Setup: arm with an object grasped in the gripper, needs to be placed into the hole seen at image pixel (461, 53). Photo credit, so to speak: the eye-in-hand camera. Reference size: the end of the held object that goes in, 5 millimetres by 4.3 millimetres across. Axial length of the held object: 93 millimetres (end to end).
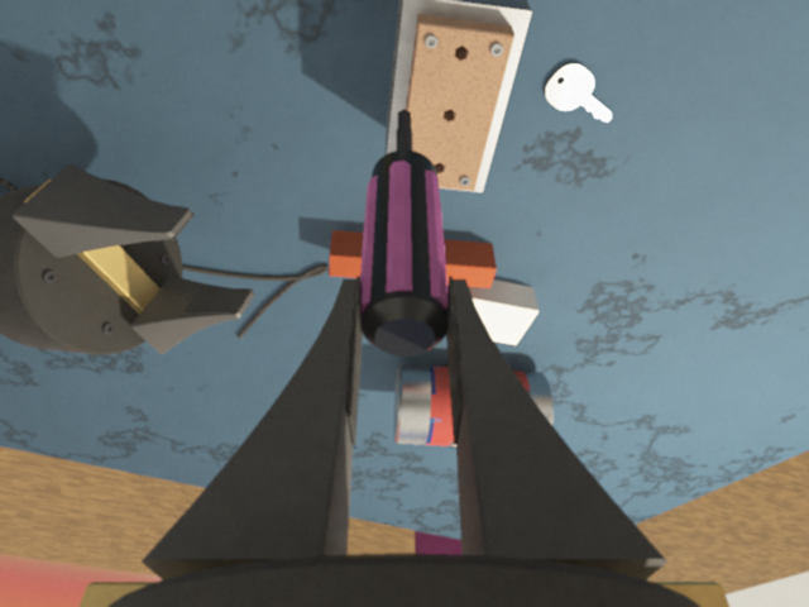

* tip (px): (404, 115)
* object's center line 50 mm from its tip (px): (404, 210)
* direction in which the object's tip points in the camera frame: [0.00, -0.73, 0.68]
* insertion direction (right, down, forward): [0.00, -0.74, 0.68]
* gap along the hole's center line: 38 mm
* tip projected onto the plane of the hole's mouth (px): (404, 64)
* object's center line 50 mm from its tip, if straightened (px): (404, 210)
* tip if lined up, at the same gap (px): (470, 103)
